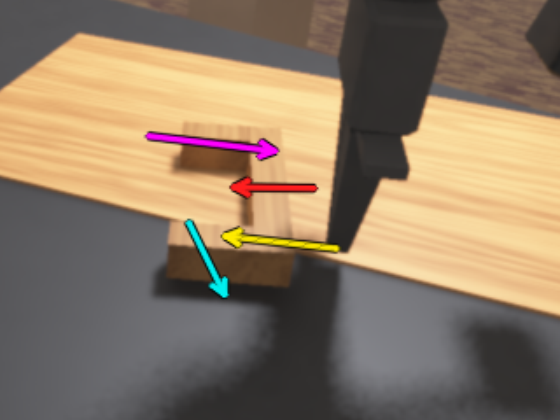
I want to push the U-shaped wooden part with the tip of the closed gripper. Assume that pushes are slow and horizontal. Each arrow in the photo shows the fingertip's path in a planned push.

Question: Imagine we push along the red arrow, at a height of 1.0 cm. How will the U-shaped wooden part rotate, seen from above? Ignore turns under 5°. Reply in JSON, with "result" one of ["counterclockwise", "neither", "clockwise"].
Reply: {"result": "counterclockwise"}
